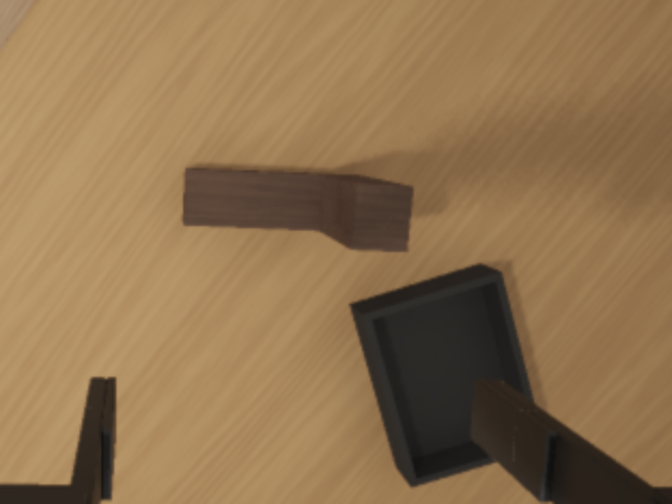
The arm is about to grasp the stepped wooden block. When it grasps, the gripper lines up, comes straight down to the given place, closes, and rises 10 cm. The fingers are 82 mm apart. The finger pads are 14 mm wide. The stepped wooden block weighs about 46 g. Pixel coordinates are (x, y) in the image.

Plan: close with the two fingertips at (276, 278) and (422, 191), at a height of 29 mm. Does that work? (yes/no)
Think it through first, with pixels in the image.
Way in: clear.
The fingers overlap it by 40 mm from their tips.
They only catch its edge, so the first finger pushes it aside.
Answer: no
